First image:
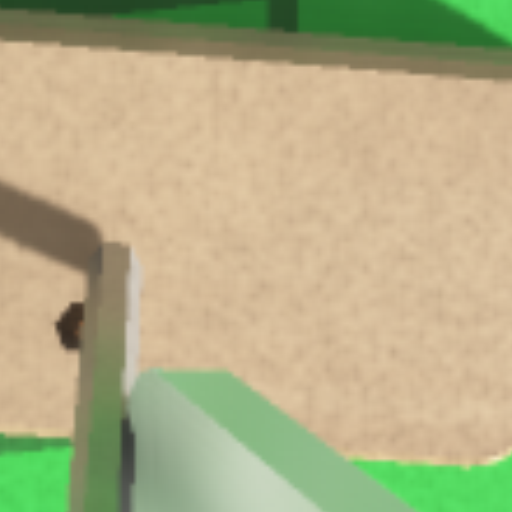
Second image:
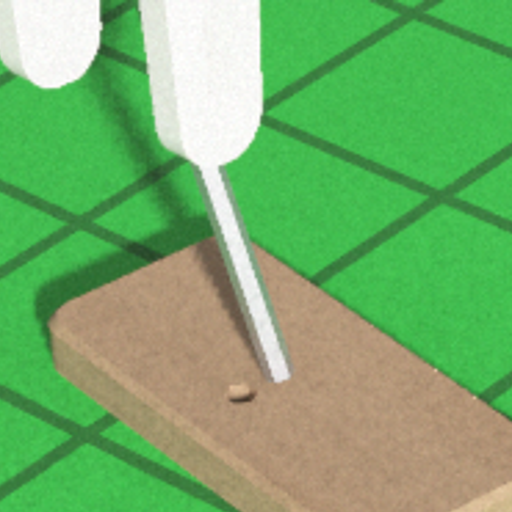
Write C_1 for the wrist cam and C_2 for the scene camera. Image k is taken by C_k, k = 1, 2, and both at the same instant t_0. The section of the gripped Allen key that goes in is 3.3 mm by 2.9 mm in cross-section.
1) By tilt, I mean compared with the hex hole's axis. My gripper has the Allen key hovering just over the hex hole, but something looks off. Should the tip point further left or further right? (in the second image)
Further left.
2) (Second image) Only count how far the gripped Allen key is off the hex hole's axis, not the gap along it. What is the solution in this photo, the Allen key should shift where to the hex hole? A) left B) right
A
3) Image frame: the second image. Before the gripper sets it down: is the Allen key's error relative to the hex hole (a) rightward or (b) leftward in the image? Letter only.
a
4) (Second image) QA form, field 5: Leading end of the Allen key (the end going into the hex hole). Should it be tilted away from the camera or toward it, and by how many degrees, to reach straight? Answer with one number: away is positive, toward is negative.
13°
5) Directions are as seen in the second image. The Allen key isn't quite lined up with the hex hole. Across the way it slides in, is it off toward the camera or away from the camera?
away
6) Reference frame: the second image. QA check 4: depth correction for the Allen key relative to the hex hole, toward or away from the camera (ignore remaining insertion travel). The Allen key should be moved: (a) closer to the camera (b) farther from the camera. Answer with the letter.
a
